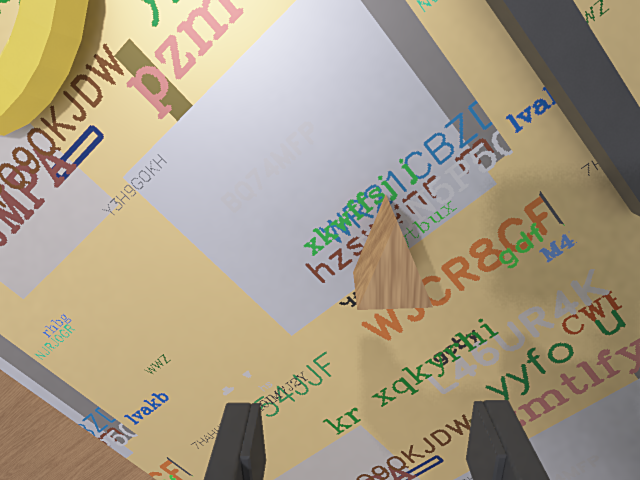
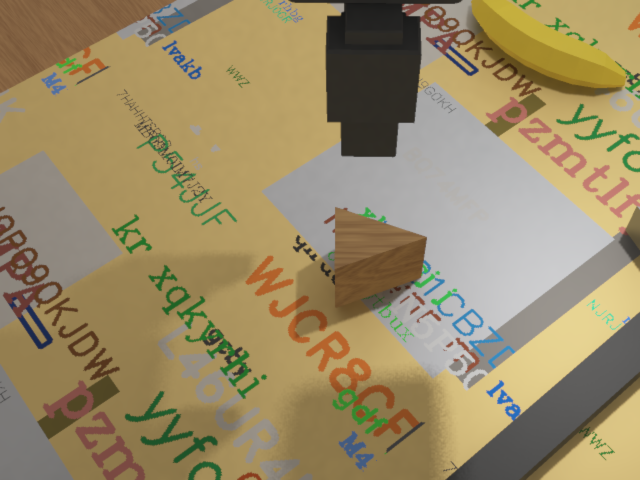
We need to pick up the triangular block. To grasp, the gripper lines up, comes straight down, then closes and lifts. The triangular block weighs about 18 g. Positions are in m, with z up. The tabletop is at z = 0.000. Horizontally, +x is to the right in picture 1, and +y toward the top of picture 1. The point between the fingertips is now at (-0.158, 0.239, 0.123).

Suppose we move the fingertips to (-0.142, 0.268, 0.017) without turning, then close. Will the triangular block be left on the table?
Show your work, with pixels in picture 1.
Open fingertips: (324, 208) and (443, 206)
Their height above the table: 0.017 m
Way in: clear.
The fingers overlap it by 0.022 m from their tips.
Width at the pads: 0.008 m
Once gripped, the pads press on it about 20° from head-on.
Weight: about 18 g
Center of mass: (390, 262), 0.023 m horizontally from the middle of where it's gripped
The pads can hold that.
Answer: No

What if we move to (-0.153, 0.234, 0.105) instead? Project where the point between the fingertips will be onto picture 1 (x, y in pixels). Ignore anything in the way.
(374, 399)

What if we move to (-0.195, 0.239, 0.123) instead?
(230, 428)
